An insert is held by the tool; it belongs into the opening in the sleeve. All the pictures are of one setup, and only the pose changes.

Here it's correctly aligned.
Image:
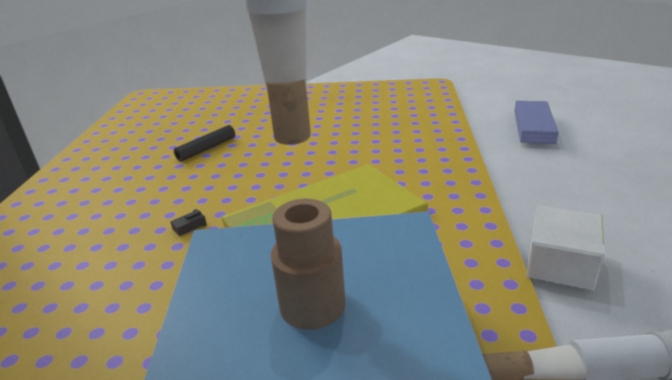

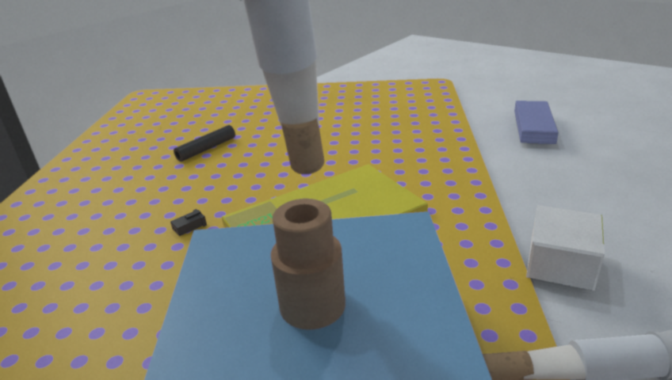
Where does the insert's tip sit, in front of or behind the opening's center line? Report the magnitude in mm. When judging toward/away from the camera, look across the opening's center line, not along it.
Behind, 4 mm
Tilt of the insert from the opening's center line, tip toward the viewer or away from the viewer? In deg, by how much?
Away, 11°
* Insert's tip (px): (307, 163)
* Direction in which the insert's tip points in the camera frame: [0.11, 0.73, 0.67]

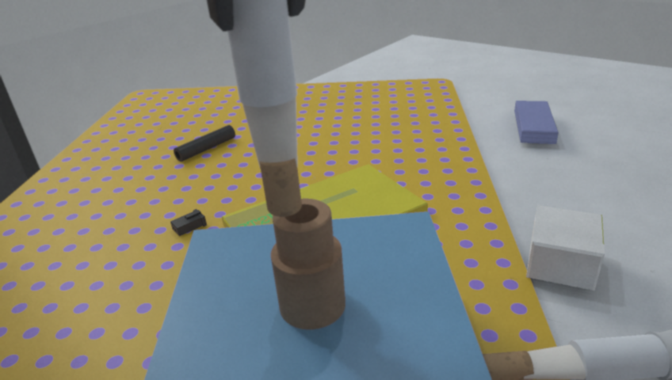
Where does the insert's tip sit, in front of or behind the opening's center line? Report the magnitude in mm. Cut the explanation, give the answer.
In front, 2 mm
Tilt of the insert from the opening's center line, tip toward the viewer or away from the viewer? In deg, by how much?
0°
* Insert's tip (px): (284, 207)
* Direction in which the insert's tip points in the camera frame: [0.07, 0.85, 0.52]

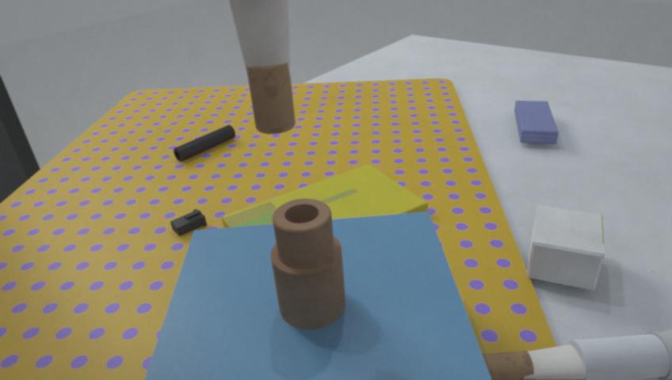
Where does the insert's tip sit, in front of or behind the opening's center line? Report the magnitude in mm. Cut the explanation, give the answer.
In front, 6 mm
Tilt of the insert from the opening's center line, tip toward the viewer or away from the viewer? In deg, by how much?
0°
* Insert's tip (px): (275, 126)
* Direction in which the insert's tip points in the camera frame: [0.06, 0.86, 0.52]
